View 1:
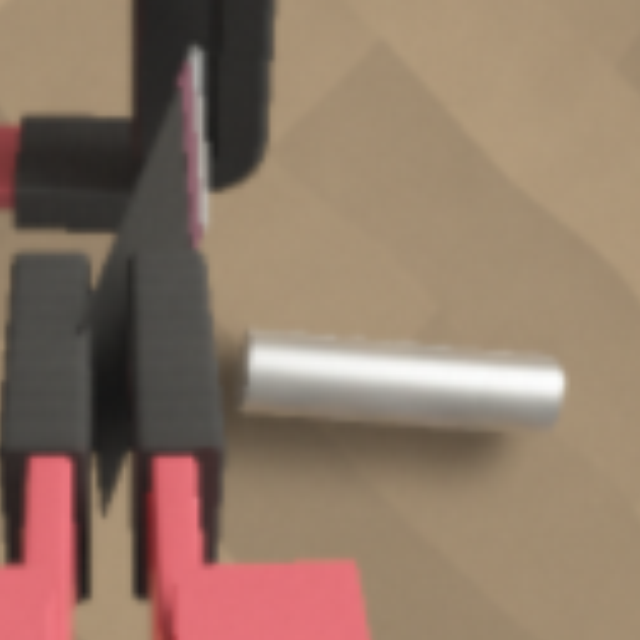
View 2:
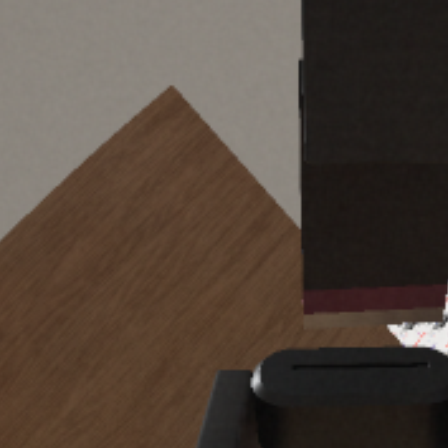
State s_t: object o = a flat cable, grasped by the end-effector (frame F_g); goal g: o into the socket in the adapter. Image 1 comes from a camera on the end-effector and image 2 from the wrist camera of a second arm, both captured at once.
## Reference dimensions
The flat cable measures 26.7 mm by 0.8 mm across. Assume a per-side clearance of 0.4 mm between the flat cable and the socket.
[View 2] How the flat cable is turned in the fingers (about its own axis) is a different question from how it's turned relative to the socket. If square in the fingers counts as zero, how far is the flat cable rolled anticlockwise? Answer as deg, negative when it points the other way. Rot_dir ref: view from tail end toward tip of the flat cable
4
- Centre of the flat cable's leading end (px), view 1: (201, 136)
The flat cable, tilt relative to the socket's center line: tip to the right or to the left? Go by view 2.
Left
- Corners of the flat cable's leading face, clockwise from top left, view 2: (305, 326), (440, 318), (440, 321), (305, 329)
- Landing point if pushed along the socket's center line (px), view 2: (373, 371)
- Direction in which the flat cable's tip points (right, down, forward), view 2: [-0.04, 0.73, 0.69]
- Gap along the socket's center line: 11.2 mm
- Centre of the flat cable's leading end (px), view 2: (373, 324)
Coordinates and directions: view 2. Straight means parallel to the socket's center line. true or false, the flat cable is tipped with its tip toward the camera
false
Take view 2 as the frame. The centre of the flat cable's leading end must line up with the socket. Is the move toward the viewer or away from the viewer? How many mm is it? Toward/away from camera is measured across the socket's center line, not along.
Away, 2.2 mm
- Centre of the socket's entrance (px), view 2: (360, 365)
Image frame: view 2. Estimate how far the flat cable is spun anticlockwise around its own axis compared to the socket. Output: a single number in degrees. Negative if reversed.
4
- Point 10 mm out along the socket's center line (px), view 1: (218, 115)
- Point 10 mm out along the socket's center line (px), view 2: (360, 323)
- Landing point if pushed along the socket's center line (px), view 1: (196, 93)
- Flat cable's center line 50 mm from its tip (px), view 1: (103, 399)
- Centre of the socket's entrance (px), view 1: (213, 77)
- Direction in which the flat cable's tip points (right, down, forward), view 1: [0.25, -0.52, 0.82]
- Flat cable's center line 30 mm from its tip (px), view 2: (383, 196)
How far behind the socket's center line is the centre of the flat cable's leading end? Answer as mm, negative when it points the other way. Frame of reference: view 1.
2.1
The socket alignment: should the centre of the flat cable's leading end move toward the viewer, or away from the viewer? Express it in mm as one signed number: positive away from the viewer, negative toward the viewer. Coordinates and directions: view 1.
-2.1
